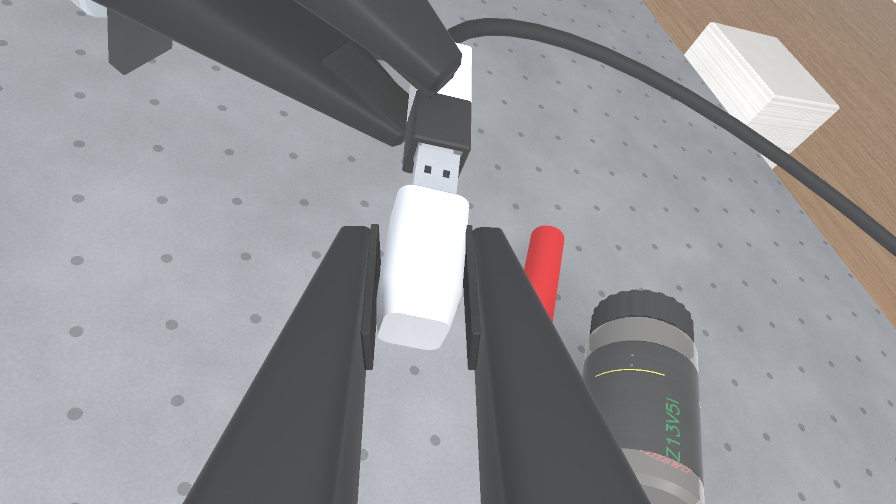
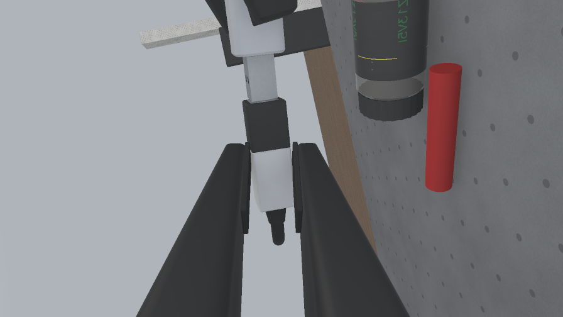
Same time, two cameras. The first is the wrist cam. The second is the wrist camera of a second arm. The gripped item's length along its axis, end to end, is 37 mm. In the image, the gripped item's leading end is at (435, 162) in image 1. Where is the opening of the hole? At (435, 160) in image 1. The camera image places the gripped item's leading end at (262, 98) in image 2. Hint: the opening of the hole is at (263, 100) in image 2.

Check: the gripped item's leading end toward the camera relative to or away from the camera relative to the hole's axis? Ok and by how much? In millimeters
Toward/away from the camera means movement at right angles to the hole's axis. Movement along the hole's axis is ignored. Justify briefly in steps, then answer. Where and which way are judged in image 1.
Image 1: tip at (435, 162), hole at (435, 160)
Image 2: tip at (262, 98), hole at (263, 100)
Let g be the gap along the axis, d the offset away from image 1's camera, and s the offset to the right in image 1
s ≈ 0.0 mm
In image 1 it looks 0.3 mm out along the axis: 0.73 g + 0.68 d = 0.3
In image 2 it looks 0.0 mm across the axis (right is positive): 0.93 d - 0.36 s = 0.0
Solving: g = 0.4 mm, d = 0.0 mm
Answer: 0.0 mm
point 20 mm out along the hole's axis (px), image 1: (431, 245)
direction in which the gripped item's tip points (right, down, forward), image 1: [0.08, -0.81, 0.58]
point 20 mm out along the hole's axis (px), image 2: (254, 23)
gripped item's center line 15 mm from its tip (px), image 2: (256, 41)
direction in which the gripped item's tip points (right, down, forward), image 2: [0.09, 0.94, 0.33]
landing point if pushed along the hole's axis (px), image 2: (262, 100)
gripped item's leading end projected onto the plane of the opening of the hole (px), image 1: (435, 160)
